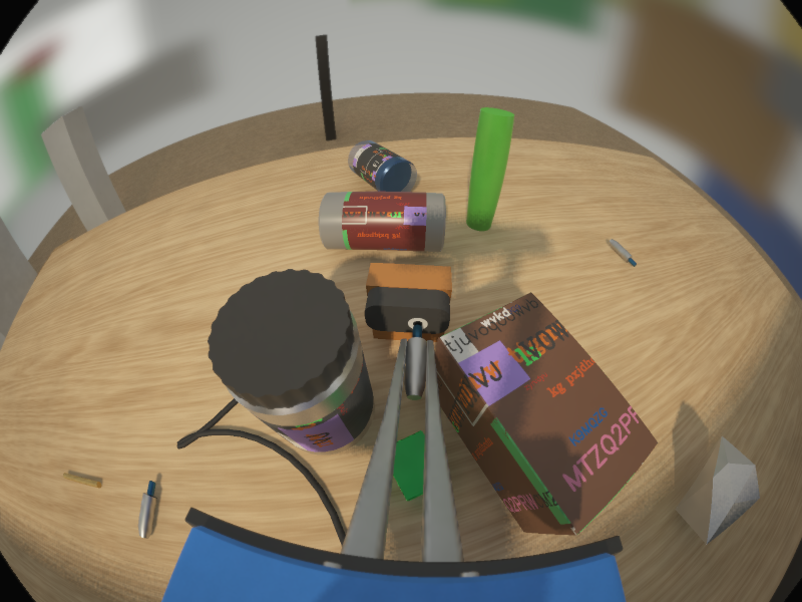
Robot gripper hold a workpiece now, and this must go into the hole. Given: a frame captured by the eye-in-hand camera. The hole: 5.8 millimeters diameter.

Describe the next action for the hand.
It's lined up and straight, so guide it straight in.
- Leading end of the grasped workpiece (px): x=417, y=326
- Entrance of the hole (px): x=417, y=323
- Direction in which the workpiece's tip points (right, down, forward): [0.05, -0.77, 0.64]
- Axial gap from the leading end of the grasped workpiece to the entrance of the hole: 2 mm
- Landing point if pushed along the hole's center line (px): x=417, y=323
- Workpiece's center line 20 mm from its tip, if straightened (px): x=416, y=356
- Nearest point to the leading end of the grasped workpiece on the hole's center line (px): x=417, y=326
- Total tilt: 0°
